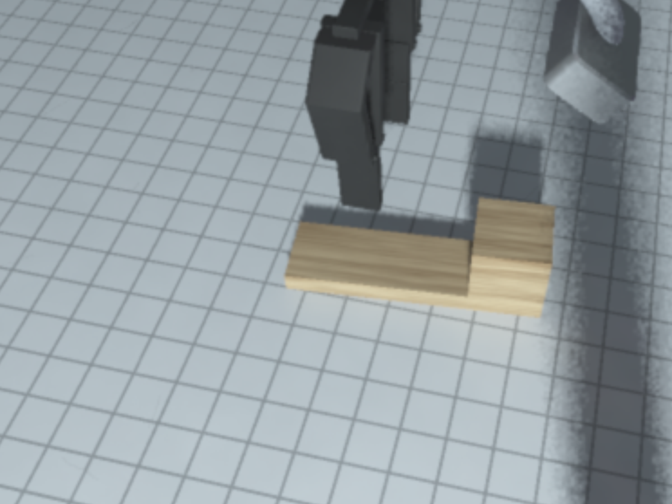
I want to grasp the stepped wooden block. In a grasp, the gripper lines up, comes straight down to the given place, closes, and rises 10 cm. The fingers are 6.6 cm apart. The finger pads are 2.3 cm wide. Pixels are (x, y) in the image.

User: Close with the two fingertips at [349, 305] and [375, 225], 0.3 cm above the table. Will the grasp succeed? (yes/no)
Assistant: yes
